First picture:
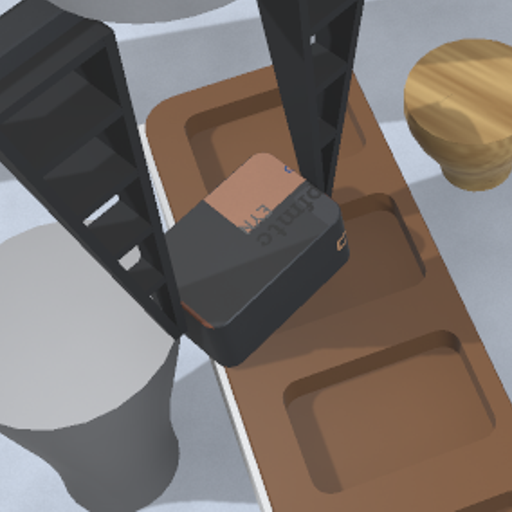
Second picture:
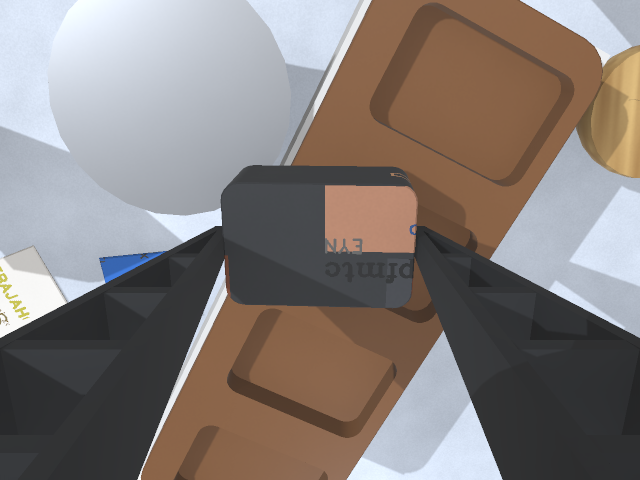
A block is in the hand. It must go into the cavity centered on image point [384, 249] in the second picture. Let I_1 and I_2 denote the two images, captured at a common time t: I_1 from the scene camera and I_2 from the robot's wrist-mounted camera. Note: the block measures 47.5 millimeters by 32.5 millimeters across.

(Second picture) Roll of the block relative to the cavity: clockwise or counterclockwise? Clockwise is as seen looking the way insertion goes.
counterclockwise

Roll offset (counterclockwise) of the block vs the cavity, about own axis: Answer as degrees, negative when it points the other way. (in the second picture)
27

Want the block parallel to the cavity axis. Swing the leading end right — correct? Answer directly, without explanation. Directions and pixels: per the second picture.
no

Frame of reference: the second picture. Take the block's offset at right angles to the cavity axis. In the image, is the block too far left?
Yes

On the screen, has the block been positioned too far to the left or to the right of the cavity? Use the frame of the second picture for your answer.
It has been positioned too far to the left.

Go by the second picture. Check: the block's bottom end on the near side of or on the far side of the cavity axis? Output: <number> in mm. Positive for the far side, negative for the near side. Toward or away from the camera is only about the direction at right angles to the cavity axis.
-13

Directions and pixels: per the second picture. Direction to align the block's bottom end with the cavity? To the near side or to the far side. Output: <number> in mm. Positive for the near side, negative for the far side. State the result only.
-13

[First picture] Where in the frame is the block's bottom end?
x=253, y=278

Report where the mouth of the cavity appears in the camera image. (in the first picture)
x=326, y=261

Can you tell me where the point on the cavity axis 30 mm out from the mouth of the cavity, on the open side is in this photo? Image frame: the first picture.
x=315, y=196

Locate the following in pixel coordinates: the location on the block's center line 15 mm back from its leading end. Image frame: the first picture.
x=243, y=248

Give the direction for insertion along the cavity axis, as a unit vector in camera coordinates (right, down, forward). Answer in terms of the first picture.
[0.08, 0.65, 0.76]

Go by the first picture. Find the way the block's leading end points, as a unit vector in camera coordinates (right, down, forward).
[0.11, 0.62, 0.78]

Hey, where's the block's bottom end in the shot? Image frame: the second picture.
x=322, y=222

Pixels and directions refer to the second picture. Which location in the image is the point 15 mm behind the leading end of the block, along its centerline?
x=319, y=239

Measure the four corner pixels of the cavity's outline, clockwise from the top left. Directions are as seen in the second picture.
x=337, y=163, x=484, y=237, x=426, y=328, x=286, y=262

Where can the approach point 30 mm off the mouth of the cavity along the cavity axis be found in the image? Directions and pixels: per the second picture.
x=397, y=292

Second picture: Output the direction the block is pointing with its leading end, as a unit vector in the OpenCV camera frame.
[0.05, -0.33, 0.94]

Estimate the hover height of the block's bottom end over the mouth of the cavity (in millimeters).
3 mm

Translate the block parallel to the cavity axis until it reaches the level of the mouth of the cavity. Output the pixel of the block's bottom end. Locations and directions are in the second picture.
x=322, y=219

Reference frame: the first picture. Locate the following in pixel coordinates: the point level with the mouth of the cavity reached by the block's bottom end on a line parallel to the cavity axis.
x=254, y=285

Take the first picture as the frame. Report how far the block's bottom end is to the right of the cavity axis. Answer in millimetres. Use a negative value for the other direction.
-20

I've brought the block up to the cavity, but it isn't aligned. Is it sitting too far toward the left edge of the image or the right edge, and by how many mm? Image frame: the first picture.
The left edge, 20 mm

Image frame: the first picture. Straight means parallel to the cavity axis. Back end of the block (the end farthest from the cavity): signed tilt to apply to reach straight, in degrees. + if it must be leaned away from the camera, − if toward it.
2°

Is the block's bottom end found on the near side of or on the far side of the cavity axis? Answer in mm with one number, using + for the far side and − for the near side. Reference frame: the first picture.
-3

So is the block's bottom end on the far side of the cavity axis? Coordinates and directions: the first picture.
no
